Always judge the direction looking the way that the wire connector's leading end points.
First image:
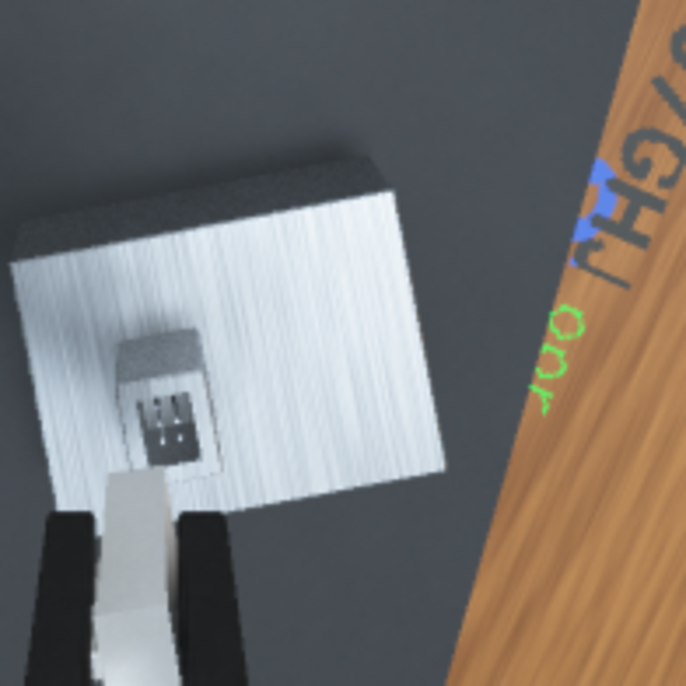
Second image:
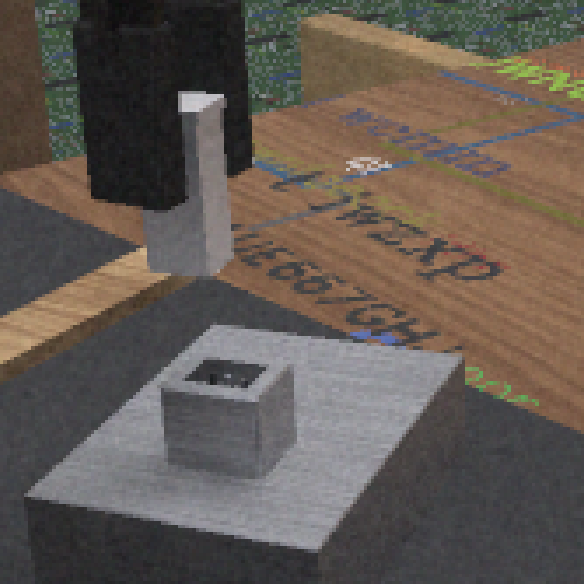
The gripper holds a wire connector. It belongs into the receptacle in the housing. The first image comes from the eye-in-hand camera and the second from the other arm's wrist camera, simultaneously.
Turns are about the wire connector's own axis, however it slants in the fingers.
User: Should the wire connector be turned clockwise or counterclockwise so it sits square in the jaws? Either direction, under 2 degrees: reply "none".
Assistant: clockwise

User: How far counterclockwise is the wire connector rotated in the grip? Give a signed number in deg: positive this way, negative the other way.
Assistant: +9
